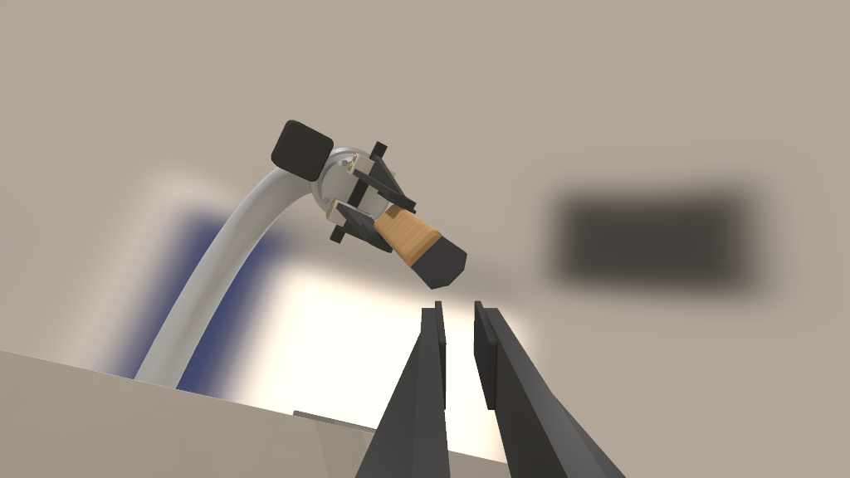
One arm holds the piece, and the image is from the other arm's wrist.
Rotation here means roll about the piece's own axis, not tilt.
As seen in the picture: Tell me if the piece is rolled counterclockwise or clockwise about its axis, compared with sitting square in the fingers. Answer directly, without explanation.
Clockwise

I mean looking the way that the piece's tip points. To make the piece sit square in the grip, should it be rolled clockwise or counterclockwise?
Clockwise

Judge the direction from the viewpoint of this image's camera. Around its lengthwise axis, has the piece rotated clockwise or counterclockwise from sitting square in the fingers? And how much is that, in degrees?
Clockwise, 20°

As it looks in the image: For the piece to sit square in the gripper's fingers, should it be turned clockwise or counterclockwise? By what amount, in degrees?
Counterclockwise, 20°
